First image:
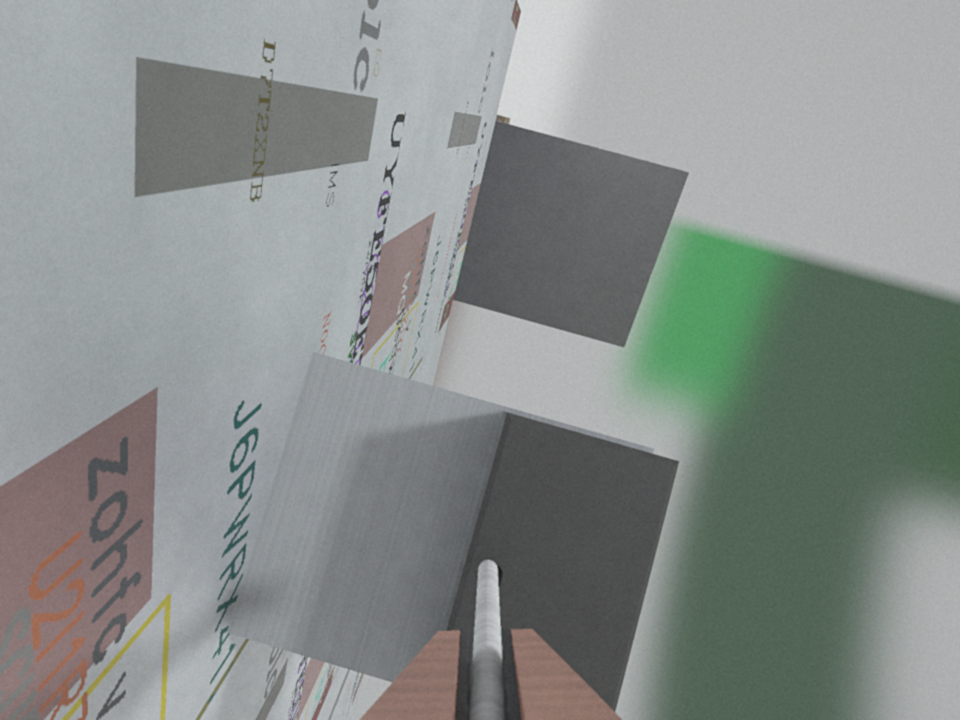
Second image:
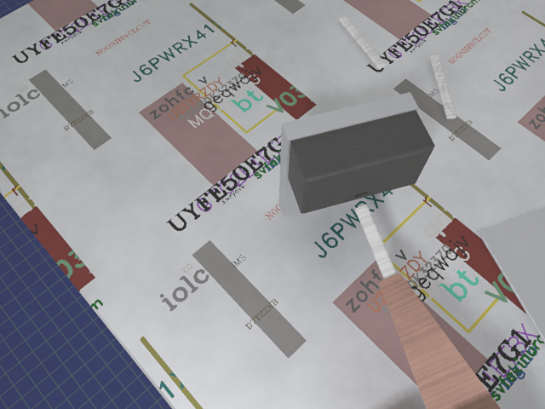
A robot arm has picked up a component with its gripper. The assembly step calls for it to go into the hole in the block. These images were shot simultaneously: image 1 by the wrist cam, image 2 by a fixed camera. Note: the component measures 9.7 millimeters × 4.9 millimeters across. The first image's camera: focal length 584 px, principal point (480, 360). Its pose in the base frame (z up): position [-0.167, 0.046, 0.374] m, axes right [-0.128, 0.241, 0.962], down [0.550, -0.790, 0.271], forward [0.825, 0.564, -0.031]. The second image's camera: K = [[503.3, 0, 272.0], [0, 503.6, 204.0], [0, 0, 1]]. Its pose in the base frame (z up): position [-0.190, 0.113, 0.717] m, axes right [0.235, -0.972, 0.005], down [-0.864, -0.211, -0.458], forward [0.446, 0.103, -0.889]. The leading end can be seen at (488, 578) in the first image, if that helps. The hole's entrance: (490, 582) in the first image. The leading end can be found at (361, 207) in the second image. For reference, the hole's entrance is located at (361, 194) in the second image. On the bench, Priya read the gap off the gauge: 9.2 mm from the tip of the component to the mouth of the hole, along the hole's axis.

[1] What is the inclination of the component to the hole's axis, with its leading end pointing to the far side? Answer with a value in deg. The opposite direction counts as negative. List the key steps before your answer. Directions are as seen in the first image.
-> If it were straight, the component would be seen about 16° from end-on
It's seen about 16° from end-on
Its tail end leans 16 - 16 = 0°
Final answer: 0

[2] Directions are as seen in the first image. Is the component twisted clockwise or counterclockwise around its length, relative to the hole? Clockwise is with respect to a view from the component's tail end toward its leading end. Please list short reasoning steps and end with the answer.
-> Across its leading end, its midline runs from (478, 578) to (497, 578)
Matched to the hole, that would run from (479, 576) to (497, 581)
So it's rolled about 17° counterclockwise
Final answer: counterclockwise

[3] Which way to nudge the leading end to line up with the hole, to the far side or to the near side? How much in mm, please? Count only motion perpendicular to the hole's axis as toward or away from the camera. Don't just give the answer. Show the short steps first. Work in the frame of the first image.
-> The first image: leading end at (488, 578), hole at (490, 582)
The second image: leading end at (361, 207), hole at (361, 194)
Let g be the gap along the axis, d the offset away from the first image's camera, and s the offset to the right in the first image
s ≈ -0.7 mm
In the first image it looks -1.0 mm out along the axis: 0.28 g + 0.96 d + 0.01 s = -1.0
In the second image it looks 8.6 mm out along the axis: 0.92 g + 0.02 d - 0.4 s = 8.6
Solving: g = 9.1 mm, d = -3.7 mm
Final answer: far side, 3.7 mm

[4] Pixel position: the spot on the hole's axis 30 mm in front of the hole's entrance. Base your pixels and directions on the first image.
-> (491, 623)

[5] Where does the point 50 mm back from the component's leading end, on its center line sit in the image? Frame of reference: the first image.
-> (487, 663)

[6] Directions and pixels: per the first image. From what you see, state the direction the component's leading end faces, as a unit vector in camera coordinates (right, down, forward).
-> [0.02, 0.08, 1.00]

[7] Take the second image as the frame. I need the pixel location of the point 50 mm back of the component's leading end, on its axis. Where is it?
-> (387, 269)

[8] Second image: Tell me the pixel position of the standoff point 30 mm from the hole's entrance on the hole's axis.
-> (376, 229)

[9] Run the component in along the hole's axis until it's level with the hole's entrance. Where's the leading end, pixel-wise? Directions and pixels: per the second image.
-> (356, 196)

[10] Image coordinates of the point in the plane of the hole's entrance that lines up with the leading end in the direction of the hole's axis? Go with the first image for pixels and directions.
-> (487, 568)

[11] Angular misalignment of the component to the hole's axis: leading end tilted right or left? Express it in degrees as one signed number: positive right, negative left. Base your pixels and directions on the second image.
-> 0
